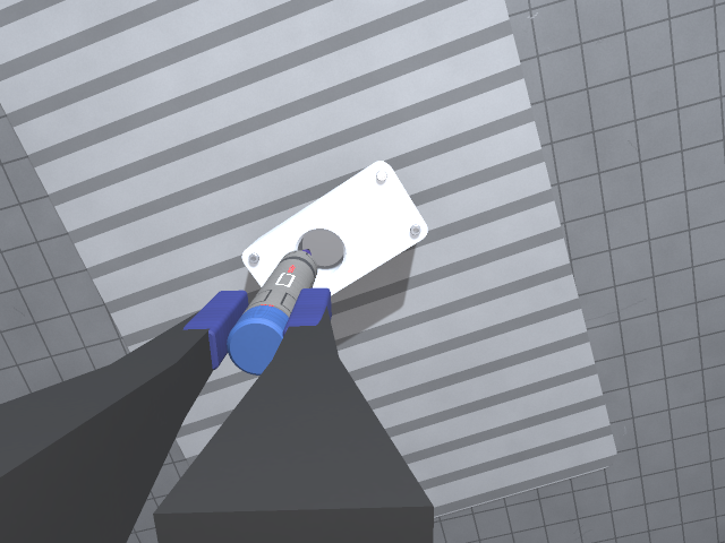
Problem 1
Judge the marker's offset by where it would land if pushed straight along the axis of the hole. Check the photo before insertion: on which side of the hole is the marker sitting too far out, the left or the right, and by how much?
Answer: The left, 5 mm
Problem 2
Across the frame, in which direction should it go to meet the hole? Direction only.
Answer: right
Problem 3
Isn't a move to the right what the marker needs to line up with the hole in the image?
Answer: Yes
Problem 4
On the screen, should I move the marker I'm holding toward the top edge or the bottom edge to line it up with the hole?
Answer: bottom
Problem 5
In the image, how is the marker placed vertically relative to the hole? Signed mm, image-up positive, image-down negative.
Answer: +2 mm
